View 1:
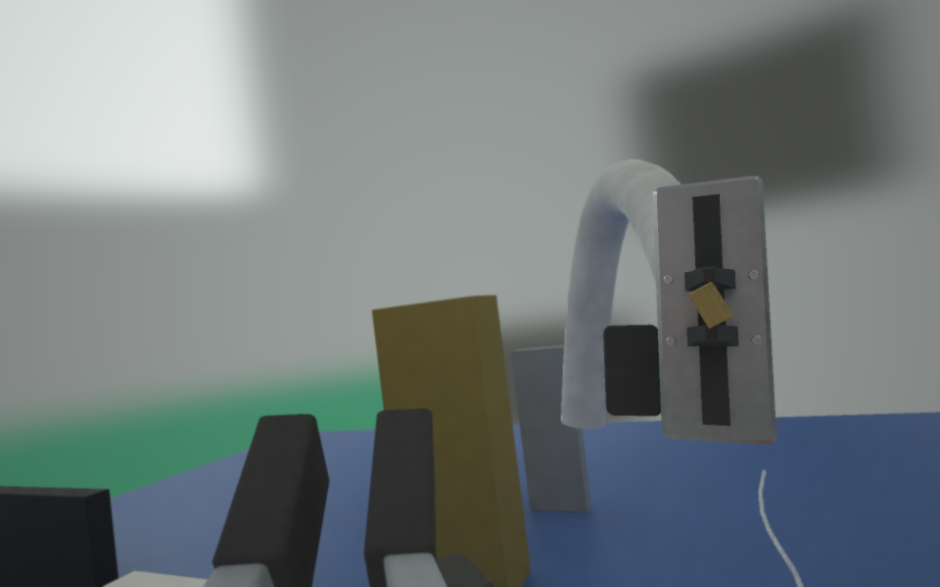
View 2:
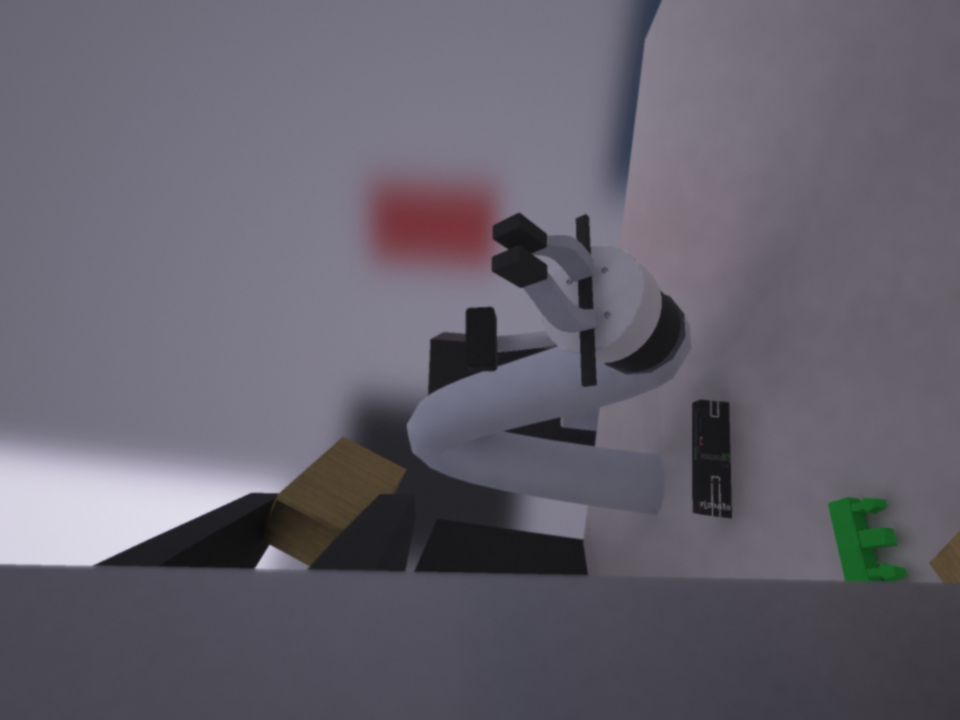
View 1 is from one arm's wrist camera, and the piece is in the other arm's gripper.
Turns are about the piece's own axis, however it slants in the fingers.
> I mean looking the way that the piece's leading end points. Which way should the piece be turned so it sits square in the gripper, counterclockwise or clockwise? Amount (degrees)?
Counterclockwise, 27 deg

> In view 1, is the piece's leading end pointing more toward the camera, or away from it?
Toward

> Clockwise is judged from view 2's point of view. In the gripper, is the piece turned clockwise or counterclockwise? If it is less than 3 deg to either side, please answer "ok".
Clockwise

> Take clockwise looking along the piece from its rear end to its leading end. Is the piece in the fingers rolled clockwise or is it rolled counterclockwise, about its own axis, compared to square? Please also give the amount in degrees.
Clockwise, 27 deg

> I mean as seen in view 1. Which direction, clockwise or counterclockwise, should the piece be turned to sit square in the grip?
Clockwise
